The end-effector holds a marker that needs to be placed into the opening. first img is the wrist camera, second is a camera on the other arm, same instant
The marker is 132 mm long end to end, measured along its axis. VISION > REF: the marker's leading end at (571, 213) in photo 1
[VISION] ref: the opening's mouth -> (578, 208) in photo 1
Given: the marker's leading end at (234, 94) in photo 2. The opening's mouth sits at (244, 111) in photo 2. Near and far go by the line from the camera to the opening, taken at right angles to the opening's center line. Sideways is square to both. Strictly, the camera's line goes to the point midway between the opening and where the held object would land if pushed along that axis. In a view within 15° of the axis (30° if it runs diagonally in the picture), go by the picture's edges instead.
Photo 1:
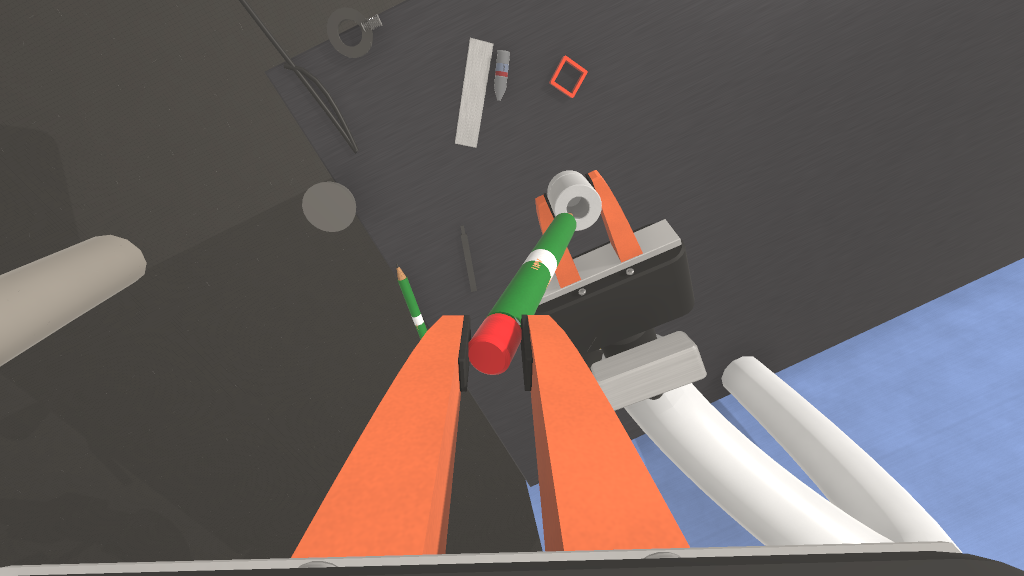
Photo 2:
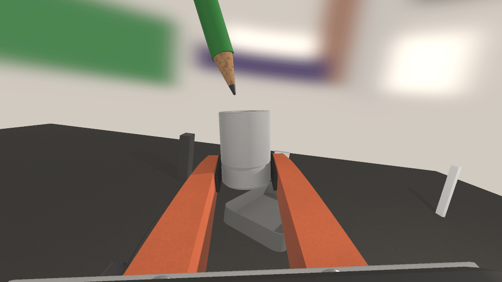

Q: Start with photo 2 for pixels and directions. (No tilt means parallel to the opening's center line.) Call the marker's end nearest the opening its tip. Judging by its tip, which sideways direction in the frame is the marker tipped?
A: Right

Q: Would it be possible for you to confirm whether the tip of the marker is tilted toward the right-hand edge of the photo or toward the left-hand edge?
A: It is tilted toward the right-hand edge.

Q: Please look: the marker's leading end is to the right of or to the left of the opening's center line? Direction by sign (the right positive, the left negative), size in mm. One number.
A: -4.6

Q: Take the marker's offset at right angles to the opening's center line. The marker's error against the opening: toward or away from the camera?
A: Away

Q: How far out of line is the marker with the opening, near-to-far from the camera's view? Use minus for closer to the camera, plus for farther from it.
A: +2.1 mm

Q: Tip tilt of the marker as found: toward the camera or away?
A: As found, the tip is tilted 10° toward the camera.
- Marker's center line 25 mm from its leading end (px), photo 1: (562, 227)
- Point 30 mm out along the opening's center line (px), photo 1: (589, 227)
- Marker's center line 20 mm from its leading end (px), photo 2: (222, 55)
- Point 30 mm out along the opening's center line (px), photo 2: (242, 46)
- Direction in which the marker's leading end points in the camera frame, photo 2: [0.29, 0.96, 0.03]
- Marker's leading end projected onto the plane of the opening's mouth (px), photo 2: (235, 111)
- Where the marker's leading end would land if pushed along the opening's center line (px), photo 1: (568, 208)

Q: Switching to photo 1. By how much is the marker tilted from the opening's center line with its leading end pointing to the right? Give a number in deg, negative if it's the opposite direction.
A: +14
